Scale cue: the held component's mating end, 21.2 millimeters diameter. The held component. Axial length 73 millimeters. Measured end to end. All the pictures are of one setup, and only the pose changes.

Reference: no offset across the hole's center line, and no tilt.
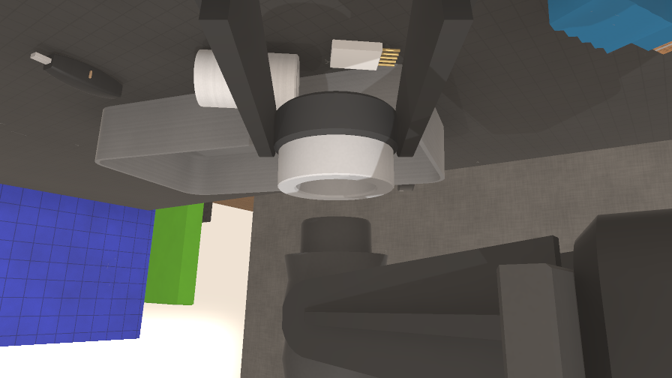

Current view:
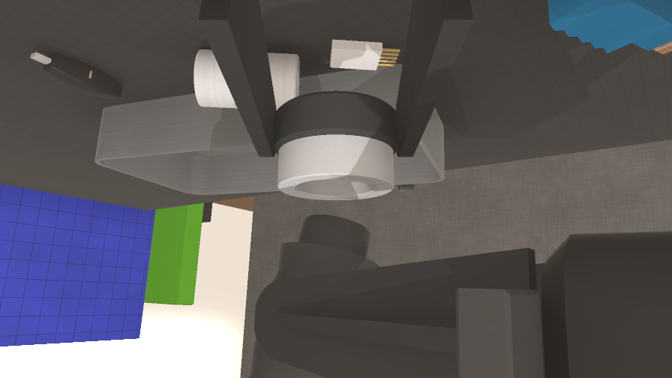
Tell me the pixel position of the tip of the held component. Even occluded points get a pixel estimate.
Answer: (337, 226)

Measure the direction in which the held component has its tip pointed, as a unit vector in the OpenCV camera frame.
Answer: [0.22, -0.91, 0.35]

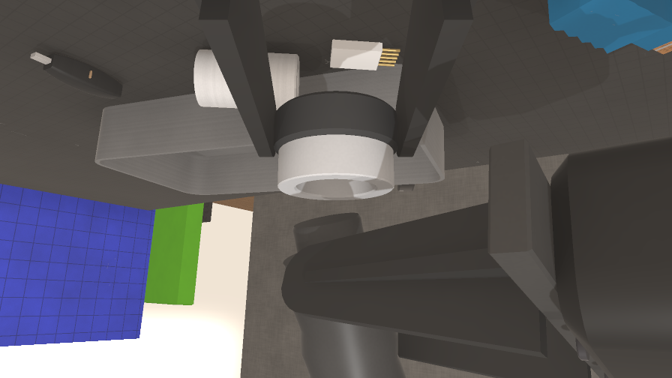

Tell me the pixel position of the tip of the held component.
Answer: (326, 219)

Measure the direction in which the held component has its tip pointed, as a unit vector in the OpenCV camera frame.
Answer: [-0.18, -0.98, -0.07]

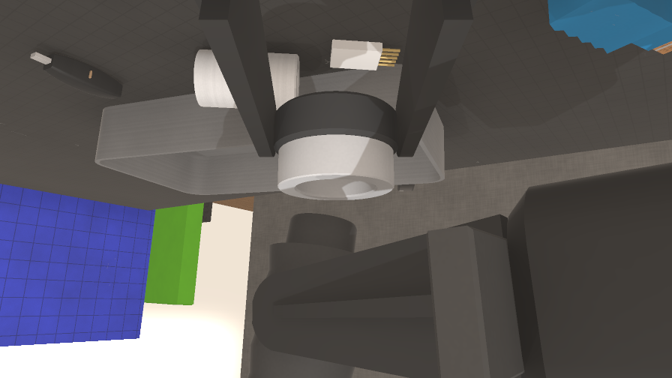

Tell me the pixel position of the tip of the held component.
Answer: (323, 223)

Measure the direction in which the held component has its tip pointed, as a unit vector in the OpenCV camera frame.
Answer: [0.14, -0.94, 0.32]

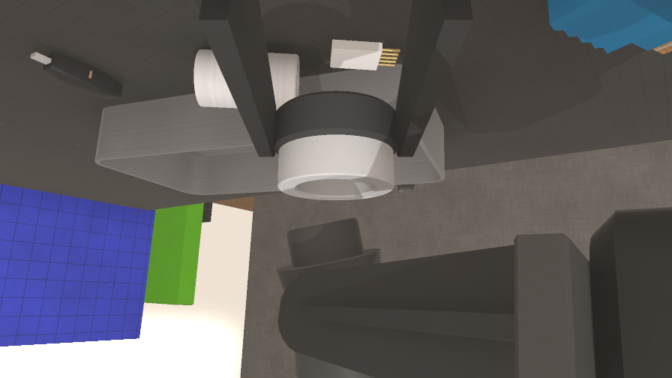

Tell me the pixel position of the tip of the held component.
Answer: (321, 224)

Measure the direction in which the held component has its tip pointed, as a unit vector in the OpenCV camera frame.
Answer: [-0.19, -0.98, 0.07]

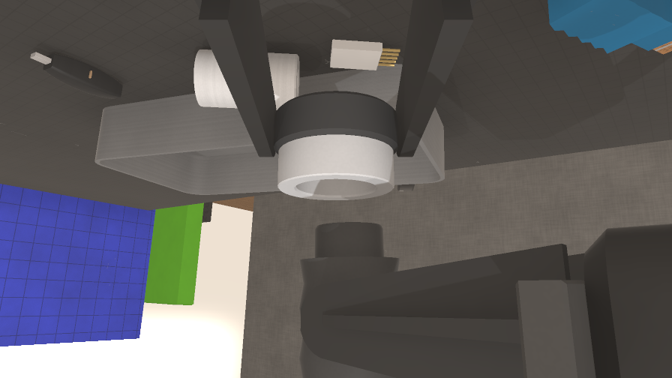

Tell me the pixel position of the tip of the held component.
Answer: (348, 226)

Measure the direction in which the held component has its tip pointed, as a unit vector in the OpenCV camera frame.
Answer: [-0.01, -0.98, 0.21]

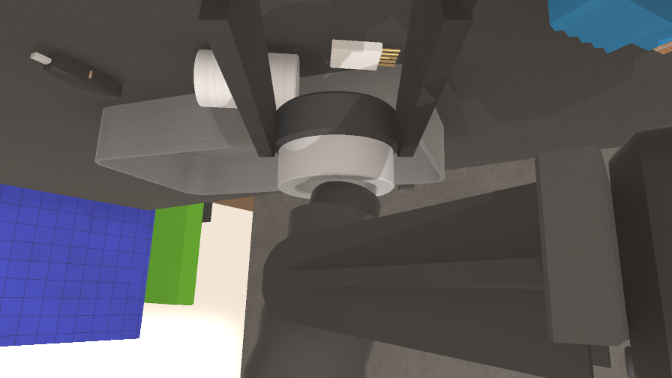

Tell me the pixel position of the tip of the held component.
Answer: (346, 199)

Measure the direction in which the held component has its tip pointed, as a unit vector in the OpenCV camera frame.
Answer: [0.21, -0.85, 0.49]

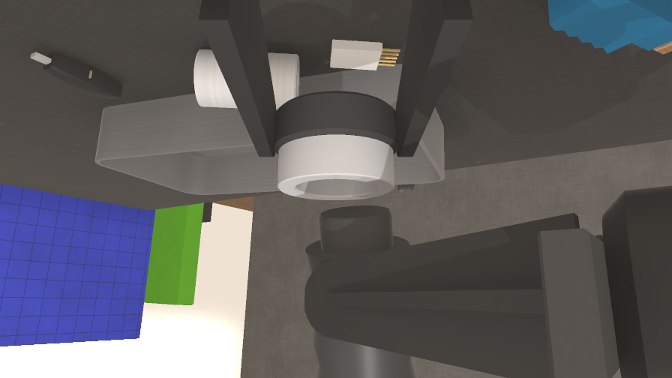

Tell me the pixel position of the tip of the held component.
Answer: (354, 211)

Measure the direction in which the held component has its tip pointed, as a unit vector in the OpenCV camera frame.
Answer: [-0.07, -0.99, -0.13]
